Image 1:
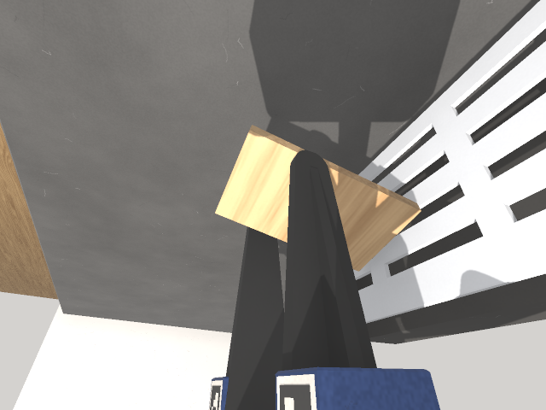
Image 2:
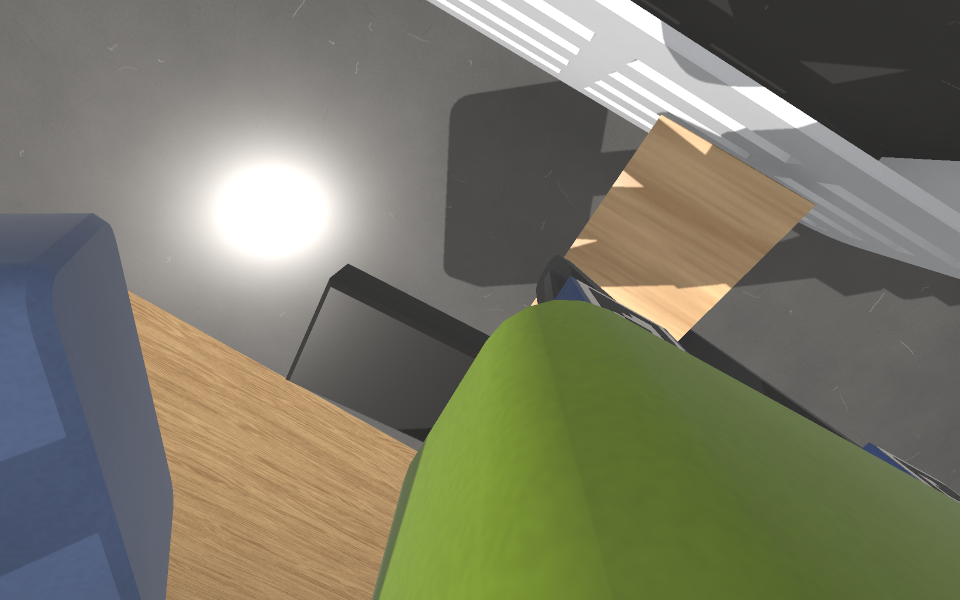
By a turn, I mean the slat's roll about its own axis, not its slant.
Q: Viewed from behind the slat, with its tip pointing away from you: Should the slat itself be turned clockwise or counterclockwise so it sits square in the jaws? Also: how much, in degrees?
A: Clockwise, 16°

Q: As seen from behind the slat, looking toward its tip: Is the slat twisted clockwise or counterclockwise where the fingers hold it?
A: Counterclockwise

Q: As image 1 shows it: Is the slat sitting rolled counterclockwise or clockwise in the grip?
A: Counterclockwise
